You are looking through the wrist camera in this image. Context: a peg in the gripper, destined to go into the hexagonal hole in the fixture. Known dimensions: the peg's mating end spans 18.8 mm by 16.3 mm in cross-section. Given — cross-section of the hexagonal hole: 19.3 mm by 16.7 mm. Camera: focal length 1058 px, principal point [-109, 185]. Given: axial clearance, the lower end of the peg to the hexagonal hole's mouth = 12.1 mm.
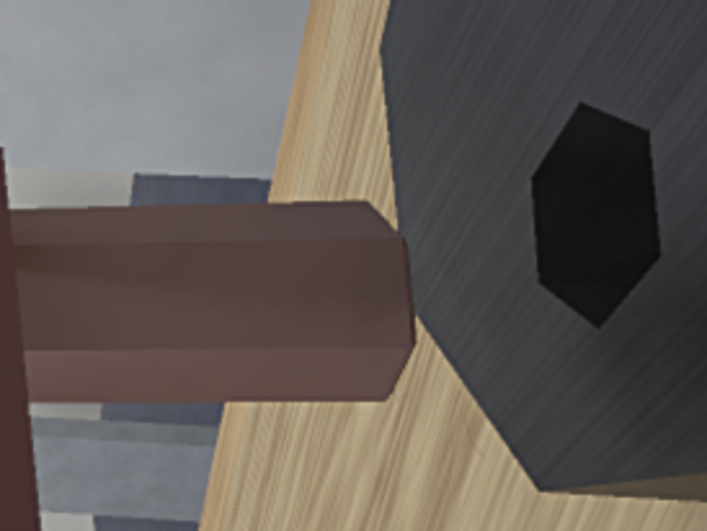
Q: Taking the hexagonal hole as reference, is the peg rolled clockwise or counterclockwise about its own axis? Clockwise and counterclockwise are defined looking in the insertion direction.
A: Clockwise
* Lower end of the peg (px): [383, 299]
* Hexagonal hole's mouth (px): [589, 213]
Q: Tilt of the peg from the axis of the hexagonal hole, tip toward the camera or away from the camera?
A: Toward
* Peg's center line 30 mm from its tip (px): [58, 303]
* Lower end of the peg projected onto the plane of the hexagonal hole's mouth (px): [518, 305]
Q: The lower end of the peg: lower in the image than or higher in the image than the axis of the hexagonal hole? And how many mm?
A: Lower, 8.4 mm
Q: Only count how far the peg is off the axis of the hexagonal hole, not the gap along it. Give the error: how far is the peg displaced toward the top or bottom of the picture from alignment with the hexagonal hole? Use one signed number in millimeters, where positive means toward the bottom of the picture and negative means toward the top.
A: +8.4 mm
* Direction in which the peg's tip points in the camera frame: [0.99, -0.03, -0.12]
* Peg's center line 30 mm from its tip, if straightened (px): [59, 283]
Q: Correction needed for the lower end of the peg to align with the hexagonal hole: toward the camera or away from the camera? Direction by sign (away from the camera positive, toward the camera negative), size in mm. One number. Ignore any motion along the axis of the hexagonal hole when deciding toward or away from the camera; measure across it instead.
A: -10.7
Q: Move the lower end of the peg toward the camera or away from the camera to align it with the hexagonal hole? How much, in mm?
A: Toward, 10.7 mm
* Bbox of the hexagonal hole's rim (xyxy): [531, 104, 660, 323]
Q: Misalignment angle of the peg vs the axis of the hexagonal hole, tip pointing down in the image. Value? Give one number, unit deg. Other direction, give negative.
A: -4
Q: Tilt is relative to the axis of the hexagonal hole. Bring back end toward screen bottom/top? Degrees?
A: Toward screen top, 4°
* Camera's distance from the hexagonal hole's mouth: 10.5 cm
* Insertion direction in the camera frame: [1.00, 0.04, -0.06]
